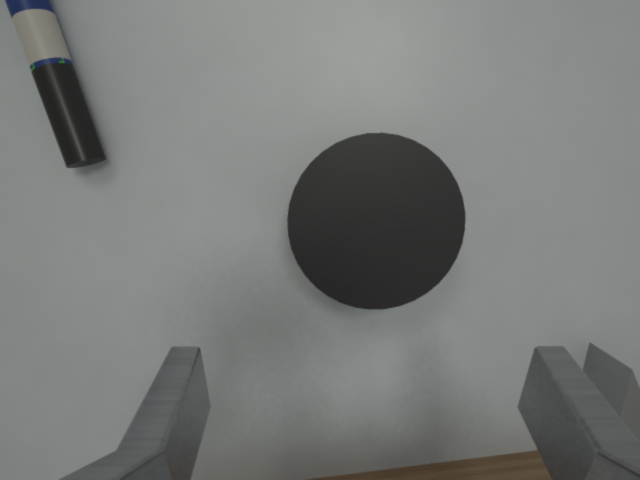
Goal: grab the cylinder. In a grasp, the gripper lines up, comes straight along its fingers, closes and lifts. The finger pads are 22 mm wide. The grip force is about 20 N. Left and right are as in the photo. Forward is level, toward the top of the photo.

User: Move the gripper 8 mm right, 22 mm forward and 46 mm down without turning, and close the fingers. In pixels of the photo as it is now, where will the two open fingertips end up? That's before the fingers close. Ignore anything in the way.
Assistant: (262, 259) and (495, 258)

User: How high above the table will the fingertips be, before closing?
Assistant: 50 mm

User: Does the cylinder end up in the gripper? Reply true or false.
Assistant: false
